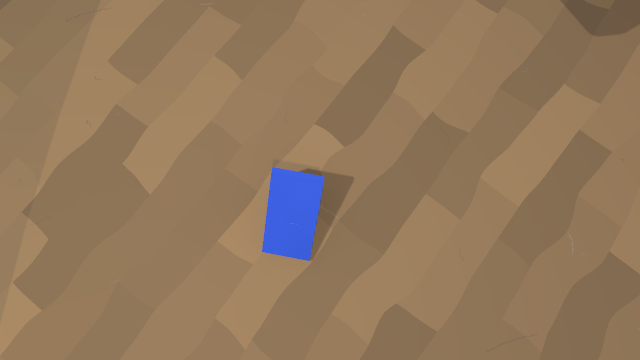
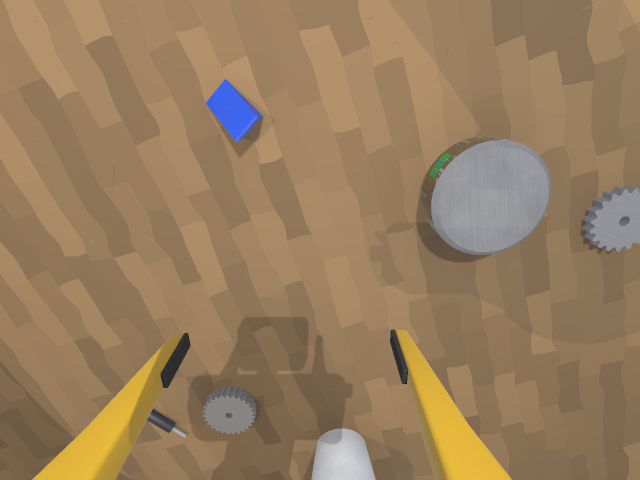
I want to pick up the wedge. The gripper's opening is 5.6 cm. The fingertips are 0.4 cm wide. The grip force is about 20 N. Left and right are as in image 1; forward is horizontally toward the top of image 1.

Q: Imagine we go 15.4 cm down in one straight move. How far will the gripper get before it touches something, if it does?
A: All the way
